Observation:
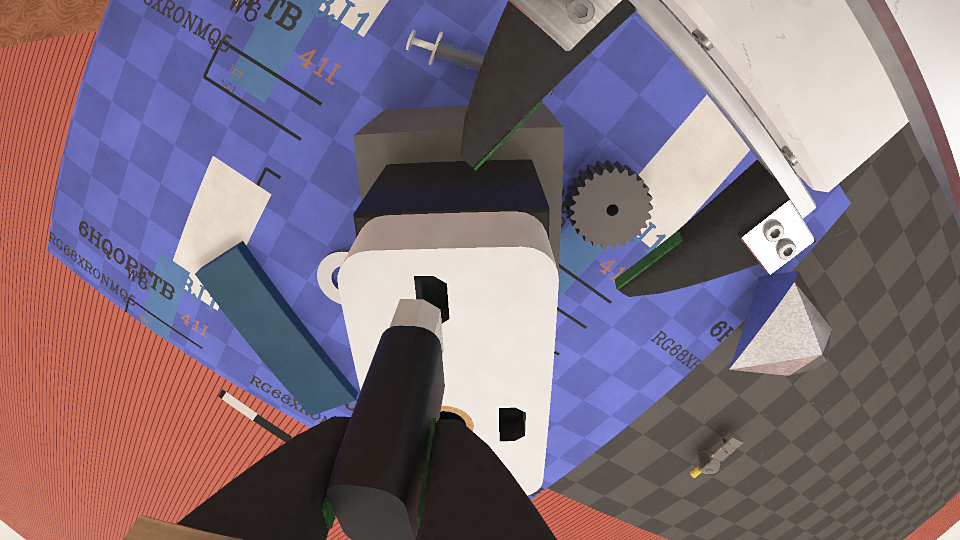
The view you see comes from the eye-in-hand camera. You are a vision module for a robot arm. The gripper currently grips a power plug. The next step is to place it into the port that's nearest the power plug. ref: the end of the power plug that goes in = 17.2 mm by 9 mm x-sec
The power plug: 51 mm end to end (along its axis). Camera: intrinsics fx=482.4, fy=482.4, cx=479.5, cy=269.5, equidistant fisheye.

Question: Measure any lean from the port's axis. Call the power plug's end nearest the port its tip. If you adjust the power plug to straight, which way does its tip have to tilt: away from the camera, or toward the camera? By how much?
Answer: Away from the camera, 3 degrees
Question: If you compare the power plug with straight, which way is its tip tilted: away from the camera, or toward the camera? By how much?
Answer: Toward the camera, 3 degrees
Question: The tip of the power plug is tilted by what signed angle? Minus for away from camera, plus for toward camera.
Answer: +3°
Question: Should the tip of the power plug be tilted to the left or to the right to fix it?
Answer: The tip should be tilted to the left.
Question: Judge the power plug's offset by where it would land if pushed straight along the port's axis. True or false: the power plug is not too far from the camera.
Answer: True
